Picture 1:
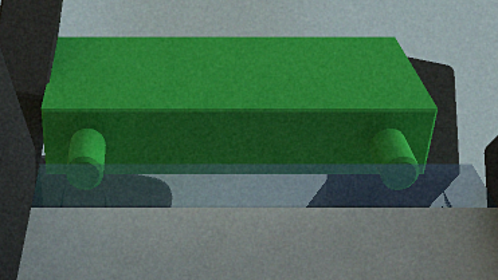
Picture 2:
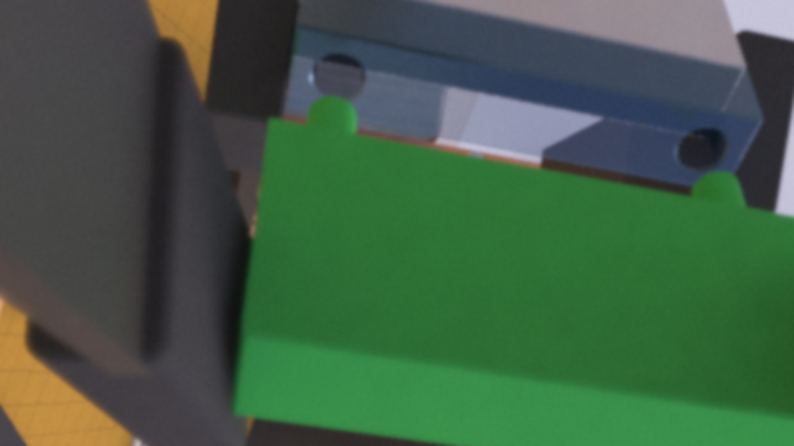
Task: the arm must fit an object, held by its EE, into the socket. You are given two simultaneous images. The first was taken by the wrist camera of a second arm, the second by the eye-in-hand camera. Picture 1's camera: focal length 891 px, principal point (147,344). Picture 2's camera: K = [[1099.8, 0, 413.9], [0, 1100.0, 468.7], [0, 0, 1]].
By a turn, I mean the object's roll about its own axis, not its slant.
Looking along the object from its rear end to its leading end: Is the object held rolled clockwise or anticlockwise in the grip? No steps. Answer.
clockwise
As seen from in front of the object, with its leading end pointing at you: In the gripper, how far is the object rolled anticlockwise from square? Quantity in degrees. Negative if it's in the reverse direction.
+12
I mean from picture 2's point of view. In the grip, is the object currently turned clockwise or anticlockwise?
clockwise
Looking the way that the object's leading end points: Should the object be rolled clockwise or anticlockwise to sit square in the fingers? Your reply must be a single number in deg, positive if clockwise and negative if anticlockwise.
-12
